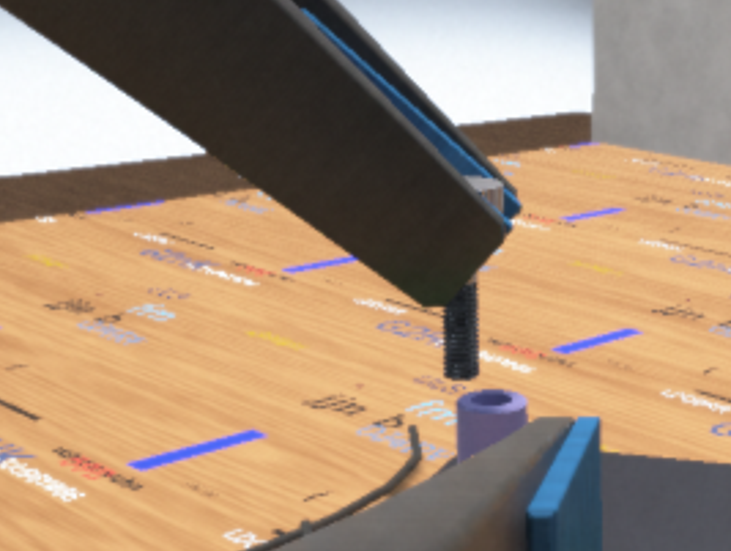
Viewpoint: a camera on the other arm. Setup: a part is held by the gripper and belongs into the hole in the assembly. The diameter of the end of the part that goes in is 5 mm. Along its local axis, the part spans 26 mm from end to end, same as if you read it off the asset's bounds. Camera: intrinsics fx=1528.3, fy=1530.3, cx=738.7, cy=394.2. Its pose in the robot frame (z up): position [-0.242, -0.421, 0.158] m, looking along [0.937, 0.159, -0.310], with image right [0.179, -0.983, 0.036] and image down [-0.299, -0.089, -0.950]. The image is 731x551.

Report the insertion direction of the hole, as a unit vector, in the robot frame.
[0.00, 0.00, -1.00]
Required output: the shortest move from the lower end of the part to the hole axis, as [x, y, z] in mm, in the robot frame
[2.1, -3.5, 0.0]
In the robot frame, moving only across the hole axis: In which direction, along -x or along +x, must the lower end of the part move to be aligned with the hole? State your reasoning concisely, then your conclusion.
Move right ≈ 4.0 mm, along [0.34, -0.94, 0.00]
Move to the far side ≈ 0.8 mm, along [0.94, 0.34, 0.00]
x: 4.0 × 0.34 + 0.8 × 0.94 = 2.1 mm
=> +x
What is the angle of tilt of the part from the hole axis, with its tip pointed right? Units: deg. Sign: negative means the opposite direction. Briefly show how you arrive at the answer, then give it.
Tip at x=461, y=376
10 mm back along its center line: x=460, y=304
If it were straight, that would be at x=460, y=304
The difference has a component of 0.0 px left
At about 7.6 px/mm, that's 0.0 / 7.6 = 0.0 mm
Its tail end leans asin(0.0 / 10) = 0° that way
=> 0
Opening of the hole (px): x=491, y=399
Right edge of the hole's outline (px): x=512, y=399
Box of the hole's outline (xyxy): [470, 393, 512, 405]
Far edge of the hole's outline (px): x=491, y=393
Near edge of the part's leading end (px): x=461, y=381
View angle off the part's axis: 73°
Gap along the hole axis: 3.7 mm
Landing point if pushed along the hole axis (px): x=462, y=401
